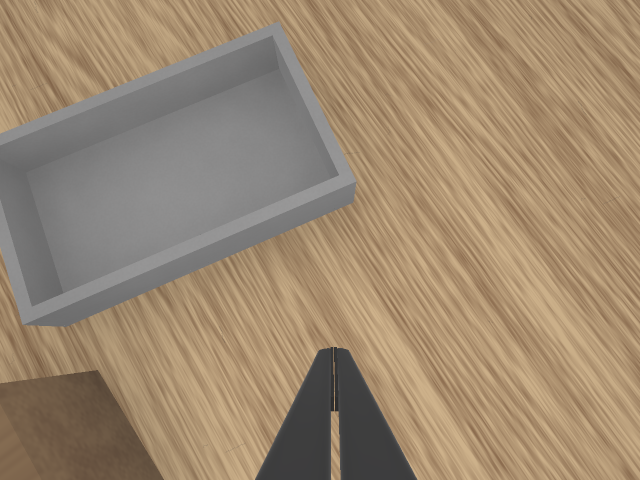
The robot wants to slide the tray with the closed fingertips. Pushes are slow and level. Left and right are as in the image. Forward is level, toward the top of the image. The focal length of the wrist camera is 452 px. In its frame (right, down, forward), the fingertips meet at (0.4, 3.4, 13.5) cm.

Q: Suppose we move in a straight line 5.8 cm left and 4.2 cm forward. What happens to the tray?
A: It slides, and turns clockwise by about 20° (seen from above).
